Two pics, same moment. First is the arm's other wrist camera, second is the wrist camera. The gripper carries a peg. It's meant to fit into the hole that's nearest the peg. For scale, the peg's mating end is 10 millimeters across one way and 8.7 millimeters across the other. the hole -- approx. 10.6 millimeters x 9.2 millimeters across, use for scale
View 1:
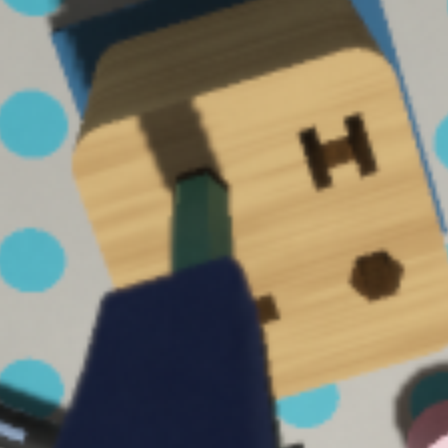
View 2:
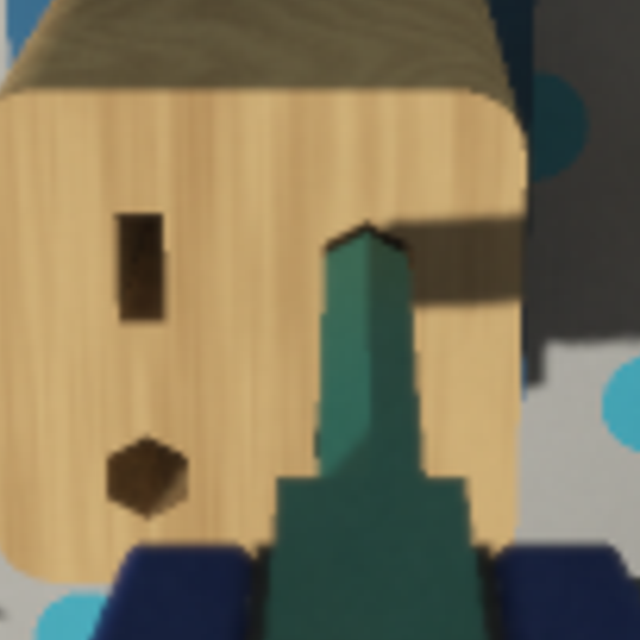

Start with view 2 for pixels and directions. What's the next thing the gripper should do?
It's lined up and straight, so guide it straight in.
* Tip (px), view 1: (199, 202)
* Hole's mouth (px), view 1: (200, 194)
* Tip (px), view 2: (365, 279)
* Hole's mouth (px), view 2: (365, 268)
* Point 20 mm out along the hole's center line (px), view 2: (367, 343)
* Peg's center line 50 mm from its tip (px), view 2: (370, 505)
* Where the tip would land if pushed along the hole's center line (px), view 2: (365, 267)
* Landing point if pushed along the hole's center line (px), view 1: (199, 194)

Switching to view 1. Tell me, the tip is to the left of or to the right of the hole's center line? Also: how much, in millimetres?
0 mm
